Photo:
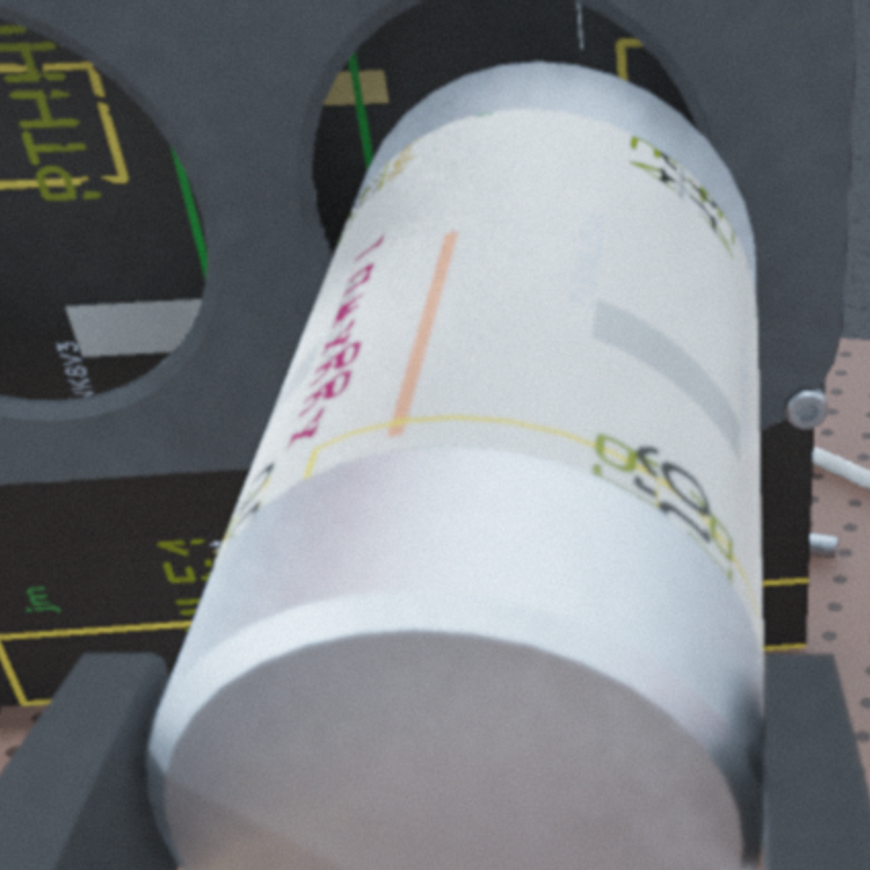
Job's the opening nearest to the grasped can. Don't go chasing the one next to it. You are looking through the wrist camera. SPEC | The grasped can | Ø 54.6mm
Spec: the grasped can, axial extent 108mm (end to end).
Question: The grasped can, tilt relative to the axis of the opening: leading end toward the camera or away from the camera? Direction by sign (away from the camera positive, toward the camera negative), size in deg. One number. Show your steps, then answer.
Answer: Leading end at (558, 261)
50 mm back along its center line: (523, 470)
If it were straight, that would be at (571, 453)
The difference has a component of 18.0 px away from the camera
At about 7.57 px/mm, that's 18.0 / 7.57 = 2.4 mm
Its rear end leans asin(2.4 / 50) = 3° that way, so its leading end points toward the camera
Answer: -3

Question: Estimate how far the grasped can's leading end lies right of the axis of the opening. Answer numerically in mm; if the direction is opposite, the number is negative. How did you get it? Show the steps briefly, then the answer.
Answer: Leading end at (558, 261), opening at (513, 202)
Gap along the axis ≈ 11.6 mm
Pushed straight in, it lands at (556, 226)
Its miss has a component of 41.6 px right
Scale that way ≈ 7.04 px/mm
Offset = 41.6 / 7.04 = 5.9 mm
Answer: 5.9

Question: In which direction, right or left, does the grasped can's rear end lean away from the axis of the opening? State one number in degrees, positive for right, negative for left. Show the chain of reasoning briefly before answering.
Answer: Leading end at (558, 261)
50 mm back along its center line: (523, 470)
If it were straight, that would be at (571, 453)
The difference has a component of 48.8 px left
At about 8.74 px/mm, that's 48.8 / 8.74 = 5.6 mm
Its rear end leans asin(5.6 / 50) = 6° that way, so its leading end points right
Answer: -6

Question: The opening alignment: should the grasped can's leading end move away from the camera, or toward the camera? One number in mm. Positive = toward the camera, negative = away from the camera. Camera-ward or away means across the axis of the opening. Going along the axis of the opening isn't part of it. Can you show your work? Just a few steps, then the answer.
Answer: Leading end at (558, 261), opening at (513, 202)
Gap along the axis ≈ 11.6 mm
Pushed straight in, it lands at (556, 226)
Its miss has a component of 23.3 px away from the camera
Scale that way ≈ 6.89 px/mm
Offset = 23.3 / 6.89 = 3.4 mm
Answer: 3.4
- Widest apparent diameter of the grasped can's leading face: 374 px
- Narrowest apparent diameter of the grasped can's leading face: 335 px
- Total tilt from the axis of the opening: 7 degrees
